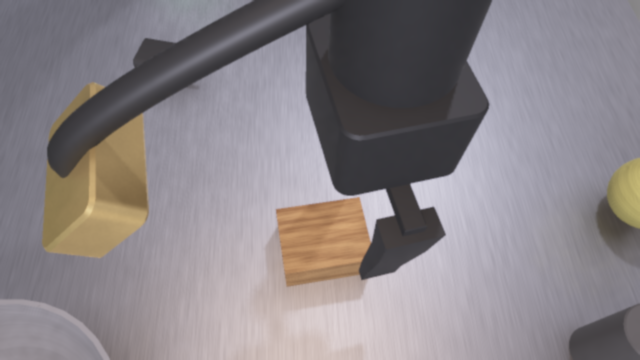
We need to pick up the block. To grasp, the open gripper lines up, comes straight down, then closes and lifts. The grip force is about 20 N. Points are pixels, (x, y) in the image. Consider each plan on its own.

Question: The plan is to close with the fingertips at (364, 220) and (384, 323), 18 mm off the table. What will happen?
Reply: A finger hits the block on the way in.

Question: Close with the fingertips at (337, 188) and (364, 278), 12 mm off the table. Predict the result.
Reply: It's held firmly, and lifts cleanly.

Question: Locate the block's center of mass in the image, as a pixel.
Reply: (323, 241)

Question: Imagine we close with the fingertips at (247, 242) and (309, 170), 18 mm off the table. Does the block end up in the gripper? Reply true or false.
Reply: false

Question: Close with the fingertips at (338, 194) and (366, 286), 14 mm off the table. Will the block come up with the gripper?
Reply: Yes.

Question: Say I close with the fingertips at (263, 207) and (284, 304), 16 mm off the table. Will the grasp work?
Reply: Yes.
